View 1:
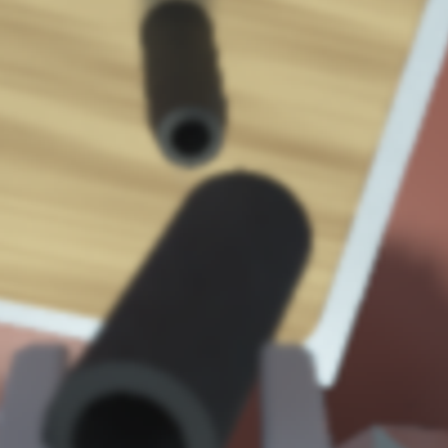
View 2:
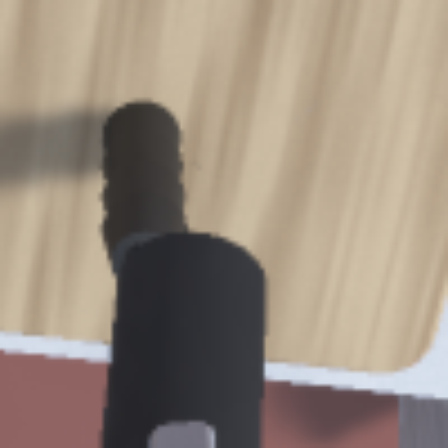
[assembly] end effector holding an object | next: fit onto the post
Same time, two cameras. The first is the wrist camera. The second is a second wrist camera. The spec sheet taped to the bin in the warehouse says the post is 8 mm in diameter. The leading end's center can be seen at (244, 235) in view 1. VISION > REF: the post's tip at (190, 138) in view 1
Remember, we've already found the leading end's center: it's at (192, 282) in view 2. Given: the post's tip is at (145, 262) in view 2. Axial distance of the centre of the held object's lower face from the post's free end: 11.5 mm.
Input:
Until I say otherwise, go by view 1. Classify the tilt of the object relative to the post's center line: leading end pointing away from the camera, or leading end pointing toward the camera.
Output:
away

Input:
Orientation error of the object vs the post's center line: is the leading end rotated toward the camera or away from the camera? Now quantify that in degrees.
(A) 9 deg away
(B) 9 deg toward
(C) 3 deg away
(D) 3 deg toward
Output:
A

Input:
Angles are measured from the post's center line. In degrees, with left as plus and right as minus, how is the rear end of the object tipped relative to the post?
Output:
+14°

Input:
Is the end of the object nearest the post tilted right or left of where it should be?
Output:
right

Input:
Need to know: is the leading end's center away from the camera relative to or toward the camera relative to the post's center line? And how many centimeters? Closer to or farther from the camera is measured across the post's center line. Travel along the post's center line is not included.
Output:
away, 0.48 cm
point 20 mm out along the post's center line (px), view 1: (204, 238)
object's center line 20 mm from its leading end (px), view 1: (196, 323)
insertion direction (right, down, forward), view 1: [-0.07, -0.53, 0.85]
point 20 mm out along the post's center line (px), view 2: (149, 383)
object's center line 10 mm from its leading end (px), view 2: (185, 372)
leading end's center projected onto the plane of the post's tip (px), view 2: (187, 217)
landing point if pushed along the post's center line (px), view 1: (234, 179)
